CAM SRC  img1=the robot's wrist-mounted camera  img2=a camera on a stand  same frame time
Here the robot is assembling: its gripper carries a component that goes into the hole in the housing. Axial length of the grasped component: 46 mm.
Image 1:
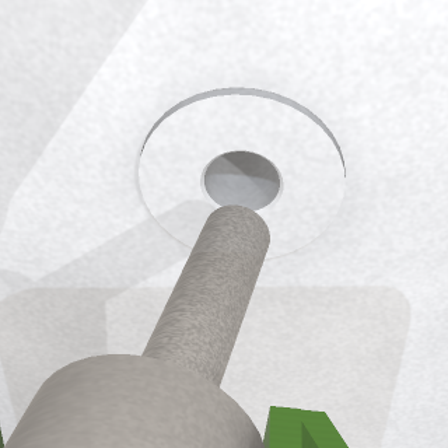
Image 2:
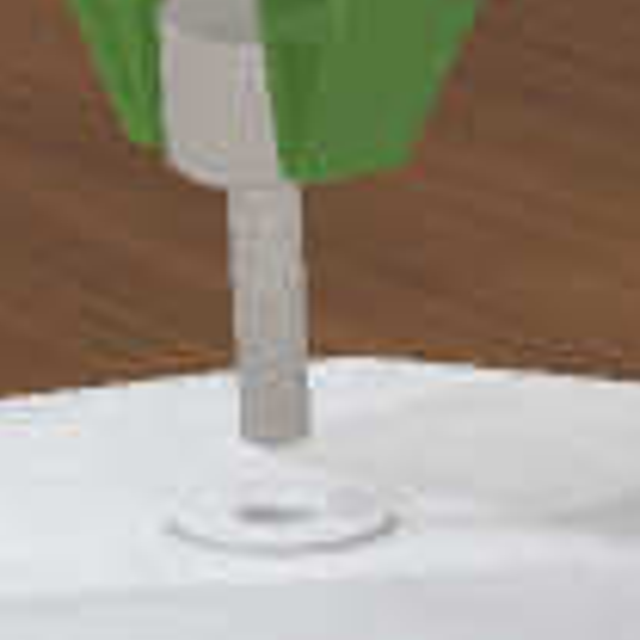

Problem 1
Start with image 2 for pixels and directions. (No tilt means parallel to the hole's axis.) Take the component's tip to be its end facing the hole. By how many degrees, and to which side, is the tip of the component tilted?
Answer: 1.8° to the right
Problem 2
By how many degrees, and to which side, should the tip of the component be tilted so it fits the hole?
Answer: 1.8° to the left
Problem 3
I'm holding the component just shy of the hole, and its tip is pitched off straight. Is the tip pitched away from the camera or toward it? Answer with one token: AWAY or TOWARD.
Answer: AWAY
